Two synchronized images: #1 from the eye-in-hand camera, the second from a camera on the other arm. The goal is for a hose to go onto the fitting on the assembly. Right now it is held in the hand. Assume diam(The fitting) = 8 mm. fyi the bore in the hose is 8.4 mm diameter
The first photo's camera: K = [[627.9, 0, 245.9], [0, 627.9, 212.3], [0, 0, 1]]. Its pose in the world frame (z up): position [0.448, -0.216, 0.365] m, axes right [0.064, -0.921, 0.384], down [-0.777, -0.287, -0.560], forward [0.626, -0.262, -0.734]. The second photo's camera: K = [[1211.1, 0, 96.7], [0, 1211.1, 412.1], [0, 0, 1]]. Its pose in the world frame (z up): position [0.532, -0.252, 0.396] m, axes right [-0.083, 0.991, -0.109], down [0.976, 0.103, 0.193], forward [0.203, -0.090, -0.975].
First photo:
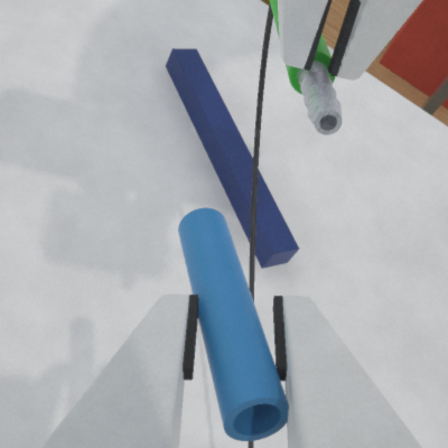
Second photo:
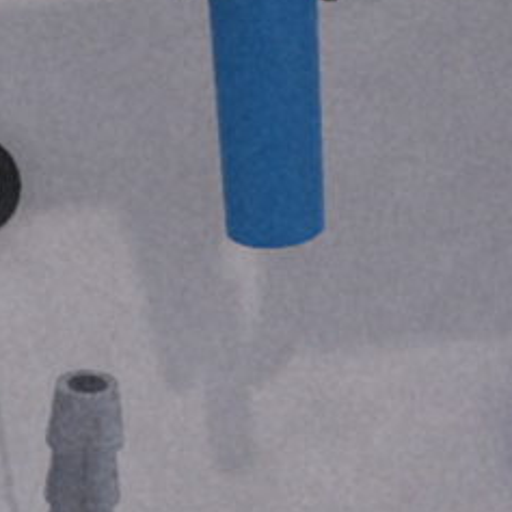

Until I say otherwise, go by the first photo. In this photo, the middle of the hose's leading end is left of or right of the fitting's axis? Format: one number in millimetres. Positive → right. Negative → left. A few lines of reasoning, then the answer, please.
Leading end at (202, 227), fitting at (328, 122)
Gap along the axis ≈ 5.9 mm
Pushed straight on, it lands at (202, 212)
Its miss has a component of 135.9 px left
Scale that way ≈ 4.25 px/mm
Offset = 135.9 / 4.25 = 32.0 mm
Final answer: -32.0
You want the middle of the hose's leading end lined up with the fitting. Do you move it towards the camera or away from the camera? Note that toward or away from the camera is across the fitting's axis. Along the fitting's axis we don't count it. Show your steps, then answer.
The first photo: leading end at (202, 227), fitting at (328, 122)
The second photo: leading end at (275, 229), fitting at (87, 383)
Let g be the gap along the axis, d the offset away from the first photo's camera, and s the offset to the right in the first photo
s ≈ -32.0 mm
In the first photo it looks 13.7 mm out along the axis: 0.49 g + 0.85 d + 0.2 s = 13.7
In the second photo it looks 19.3 mm out along the axis: 0.89 g + 0.41 d - 0.18 s = 19.3
Solving: g = 5.9 mm, d = 20.3 mm
Final answer: towards
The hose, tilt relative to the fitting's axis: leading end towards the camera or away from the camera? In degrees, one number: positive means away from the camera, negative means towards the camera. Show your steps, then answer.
If it were straight, the hose would be seen about 37° from end-on
It's seen about 38° from end-on
Its back end leans 38 - 37 = 1° away from the camera, so its leading end points towards the camera
Final answer: -1
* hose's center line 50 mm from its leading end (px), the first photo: (250, 397)
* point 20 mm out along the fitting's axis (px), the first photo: (343, 170)
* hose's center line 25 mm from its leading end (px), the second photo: (263, 14)
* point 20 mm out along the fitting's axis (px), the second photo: (97, 186)
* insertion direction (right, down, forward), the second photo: [-0.05, 0.88, 0.47]
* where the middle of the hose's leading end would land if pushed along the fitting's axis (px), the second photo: (269, 276)
